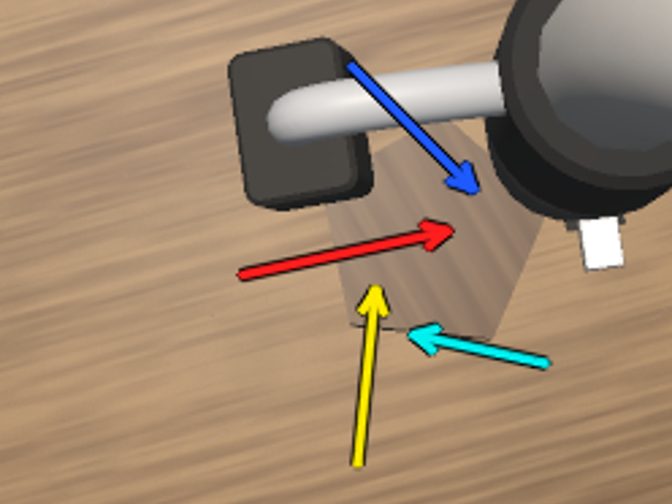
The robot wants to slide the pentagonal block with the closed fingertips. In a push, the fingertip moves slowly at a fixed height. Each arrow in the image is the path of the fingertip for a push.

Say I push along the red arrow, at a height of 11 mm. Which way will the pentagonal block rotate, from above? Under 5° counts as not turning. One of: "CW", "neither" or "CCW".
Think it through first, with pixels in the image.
The push goes from (242, 275) to (447, 231).
In the image, it goes mostly right.
The center of mass is at (430, 235).
The push's line passes through the center of mass.
Pushing right, through the center of mass, slides it with almost no turn.
Answer: neither
